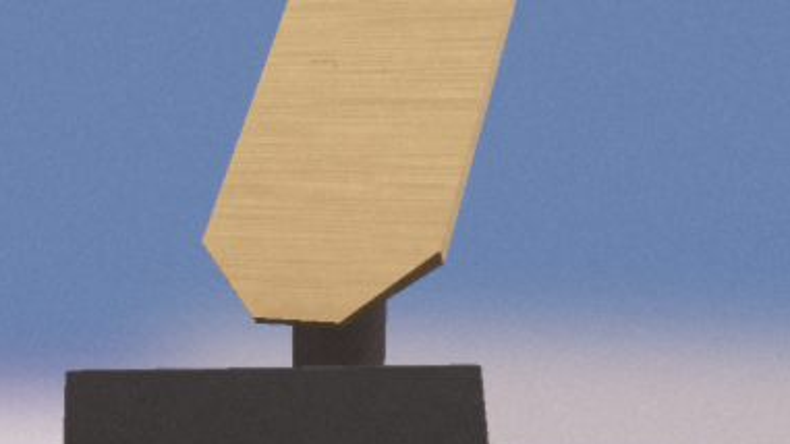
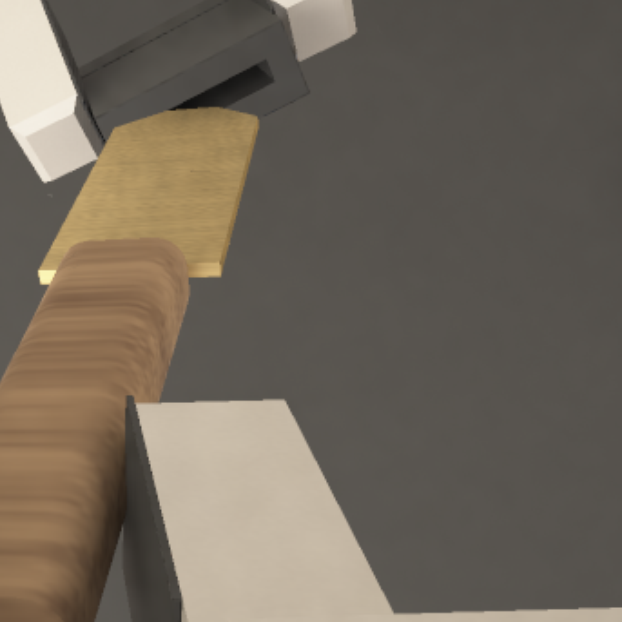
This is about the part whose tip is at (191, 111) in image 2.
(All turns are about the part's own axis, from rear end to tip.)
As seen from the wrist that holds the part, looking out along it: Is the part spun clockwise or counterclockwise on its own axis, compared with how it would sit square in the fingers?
Counterclockwise

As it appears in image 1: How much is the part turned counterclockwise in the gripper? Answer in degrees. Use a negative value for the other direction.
-9

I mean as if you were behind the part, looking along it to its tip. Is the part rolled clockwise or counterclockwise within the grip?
Counterclockwise

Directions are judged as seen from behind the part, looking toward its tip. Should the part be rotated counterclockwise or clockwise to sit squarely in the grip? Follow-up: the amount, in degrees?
Clockwise, 9 deg
